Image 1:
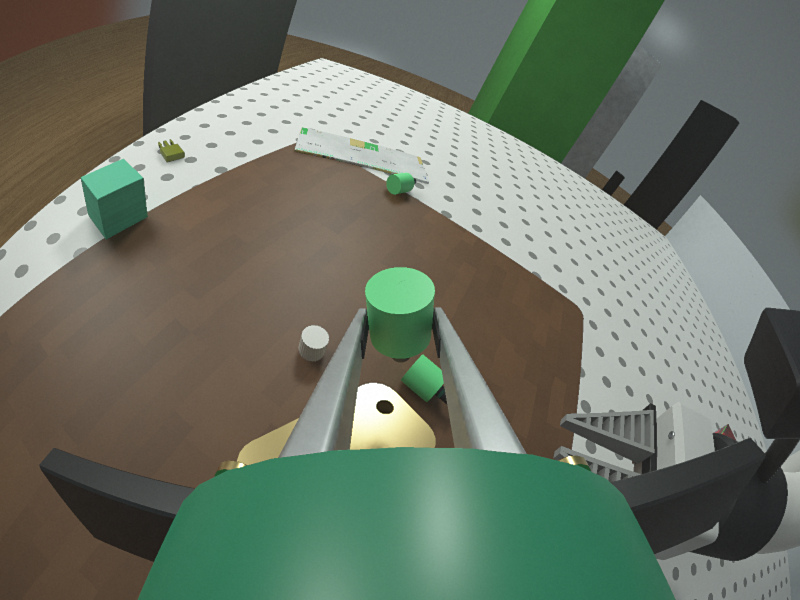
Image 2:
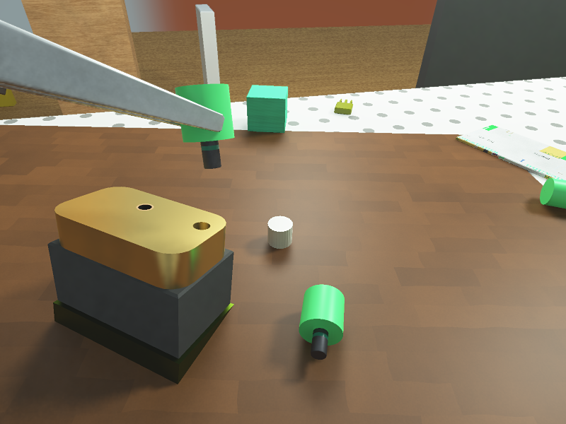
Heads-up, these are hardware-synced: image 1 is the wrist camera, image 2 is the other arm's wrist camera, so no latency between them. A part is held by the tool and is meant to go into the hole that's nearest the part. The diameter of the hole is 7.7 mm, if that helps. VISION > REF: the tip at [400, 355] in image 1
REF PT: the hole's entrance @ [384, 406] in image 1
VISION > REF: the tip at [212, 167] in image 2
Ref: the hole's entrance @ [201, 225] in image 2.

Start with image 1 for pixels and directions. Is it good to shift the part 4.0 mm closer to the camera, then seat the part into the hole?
Not yet. Swing the part's tail end 11° right and 9° farther from the camera, pivoting on its tip. Then make that move, and slide it straight in.
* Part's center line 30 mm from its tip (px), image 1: [400, 294]
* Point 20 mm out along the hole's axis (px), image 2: [202, 184]
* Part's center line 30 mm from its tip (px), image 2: [202, 92]
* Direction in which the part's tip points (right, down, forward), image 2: [0.08, 0.96, 0.28]
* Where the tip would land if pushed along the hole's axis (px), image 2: [210, 226]
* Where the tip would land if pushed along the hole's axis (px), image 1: [387, 399]
